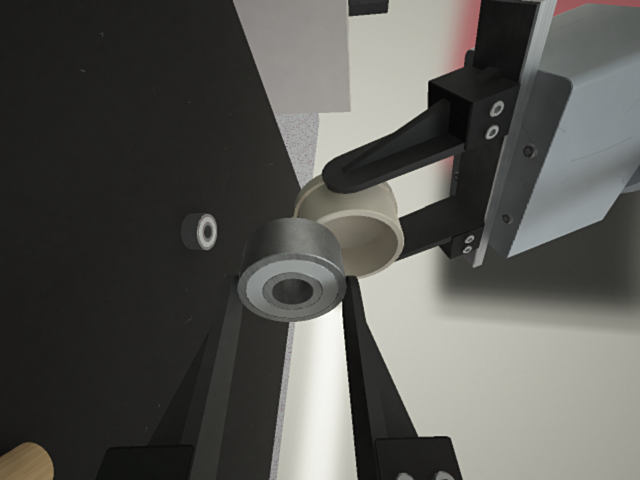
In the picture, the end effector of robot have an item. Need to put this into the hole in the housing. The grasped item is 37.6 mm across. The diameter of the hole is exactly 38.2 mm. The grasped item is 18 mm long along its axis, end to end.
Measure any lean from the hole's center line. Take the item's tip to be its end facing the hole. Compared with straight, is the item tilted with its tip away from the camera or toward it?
It's tilted with its tip away from the camera.
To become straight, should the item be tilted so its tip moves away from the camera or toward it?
It should be tilted so its tip moves toward the camera.
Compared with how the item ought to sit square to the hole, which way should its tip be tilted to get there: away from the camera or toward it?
Toward it
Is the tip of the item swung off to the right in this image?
No.
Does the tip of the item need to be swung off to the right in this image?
Yes.
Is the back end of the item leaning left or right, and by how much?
Right, 2.0°
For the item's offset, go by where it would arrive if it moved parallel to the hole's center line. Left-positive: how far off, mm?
23 mm
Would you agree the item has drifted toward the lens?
Yes
